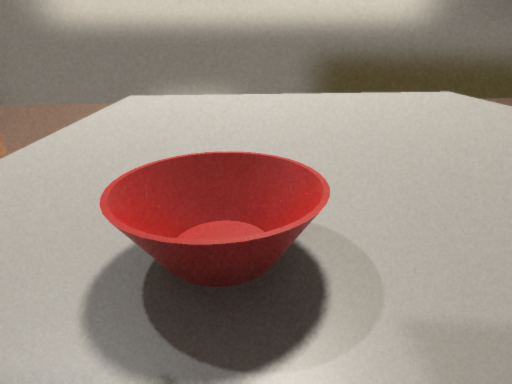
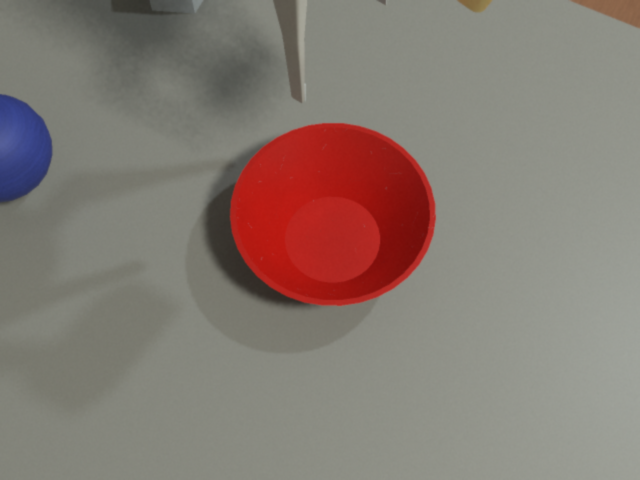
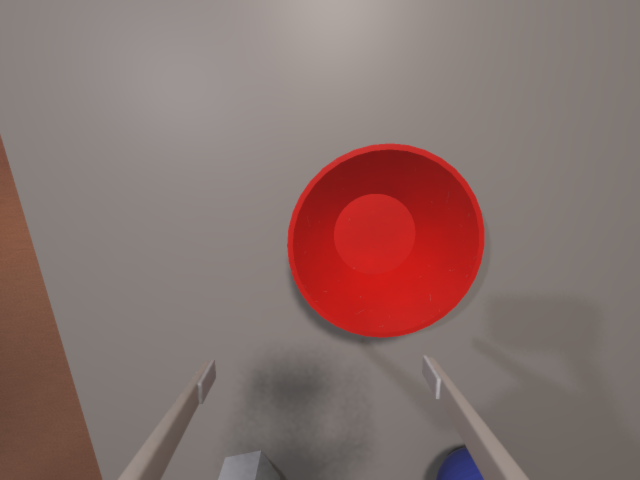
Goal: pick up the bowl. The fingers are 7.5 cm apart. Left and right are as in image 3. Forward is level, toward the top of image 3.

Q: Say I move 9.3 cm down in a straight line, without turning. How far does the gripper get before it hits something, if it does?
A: All the way
